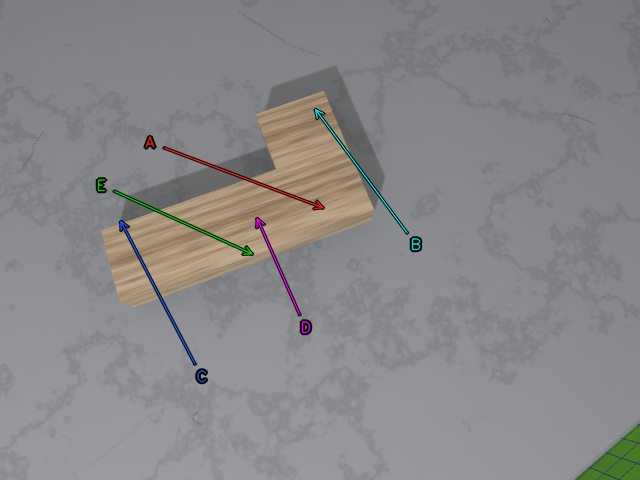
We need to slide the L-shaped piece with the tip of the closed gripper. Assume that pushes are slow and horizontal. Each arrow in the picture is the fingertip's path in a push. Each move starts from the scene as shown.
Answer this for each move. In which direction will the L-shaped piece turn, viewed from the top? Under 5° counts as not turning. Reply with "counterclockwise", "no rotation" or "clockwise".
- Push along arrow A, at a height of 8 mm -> clockwise
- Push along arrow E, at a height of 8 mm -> counterclockwise
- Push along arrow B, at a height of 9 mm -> counterclockwise
